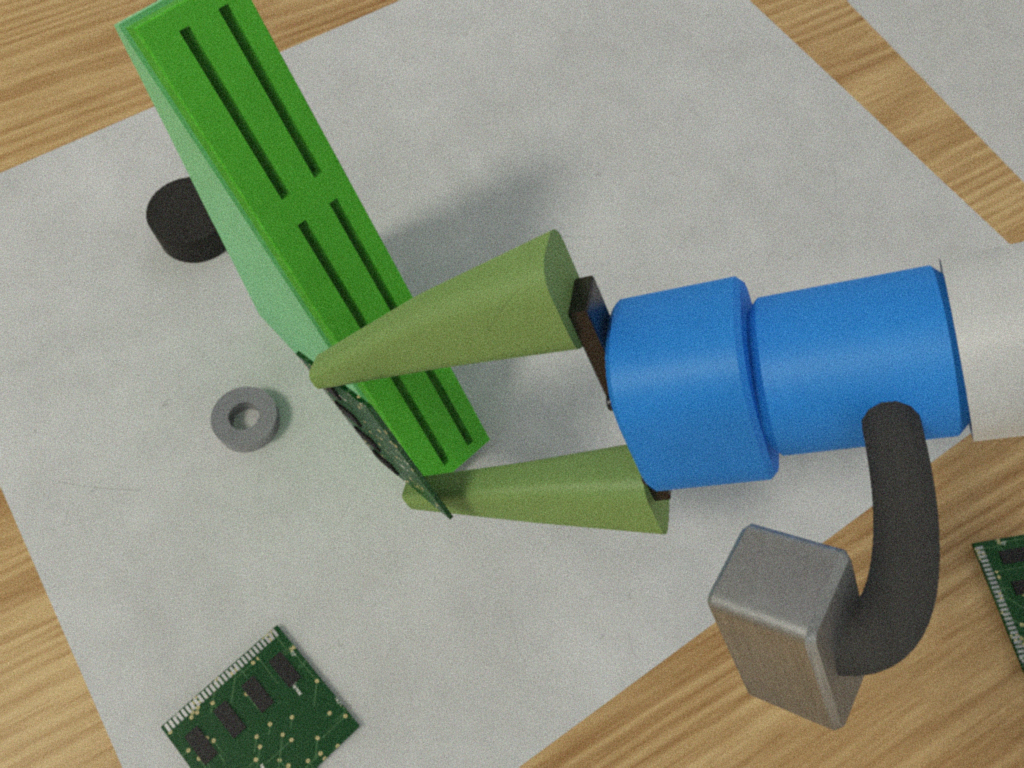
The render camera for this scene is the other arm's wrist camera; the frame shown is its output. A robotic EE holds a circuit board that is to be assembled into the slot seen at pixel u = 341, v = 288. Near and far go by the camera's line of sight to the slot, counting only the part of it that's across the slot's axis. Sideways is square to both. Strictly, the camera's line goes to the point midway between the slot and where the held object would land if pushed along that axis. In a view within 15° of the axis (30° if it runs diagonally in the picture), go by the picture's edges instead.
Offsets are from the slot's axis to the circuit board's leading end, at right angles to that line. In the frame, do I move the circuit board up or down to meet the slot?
up

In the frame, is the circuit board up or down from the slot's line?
It's down from the line in the frame.

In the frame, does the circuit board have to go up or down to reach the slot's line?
It has to go up in the frame.

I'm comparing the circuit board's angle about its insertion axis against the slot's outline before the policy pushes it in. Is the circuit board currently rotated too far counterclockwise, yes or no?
Yes.

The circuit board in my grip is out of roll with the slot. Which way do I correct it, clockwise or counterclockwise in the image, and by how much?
Clockwise, by 3°.
